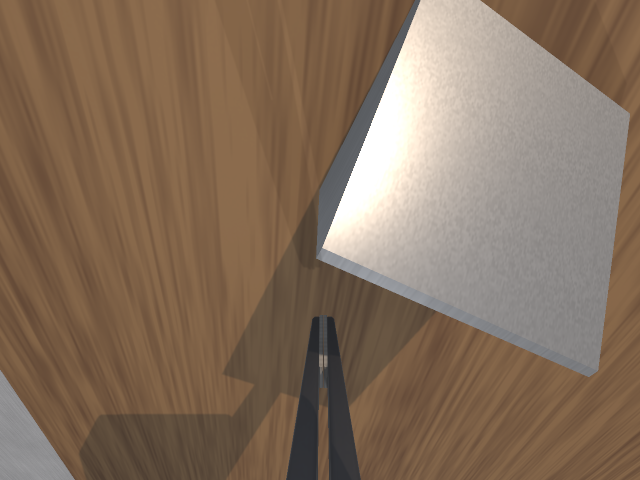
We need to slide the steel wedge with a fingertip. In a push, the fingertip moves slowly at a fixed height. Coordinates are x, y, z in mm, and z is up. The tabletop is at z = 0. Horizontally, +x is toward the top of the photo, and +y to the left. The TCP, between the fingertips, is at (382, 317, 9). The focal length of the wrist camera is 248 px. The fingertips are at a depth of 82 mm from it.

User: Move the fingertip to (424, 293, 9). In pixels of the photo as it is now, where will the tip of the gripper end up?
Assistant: (418, 204)

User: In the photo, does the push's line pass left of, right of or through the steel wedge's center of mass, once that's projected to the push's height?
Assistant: Left of it

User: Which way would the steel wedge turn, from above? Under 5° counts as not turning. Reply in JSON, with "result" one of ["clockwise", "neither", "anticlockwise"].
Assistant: {"result": "clockwise"}

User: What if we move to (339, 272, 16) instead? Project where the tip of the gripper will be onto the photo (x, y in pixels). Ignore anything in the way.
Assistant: (440, 421)

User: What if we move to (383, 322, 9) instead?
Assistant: (308, 324)

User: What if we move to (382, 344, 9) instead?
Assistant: (241, 324)
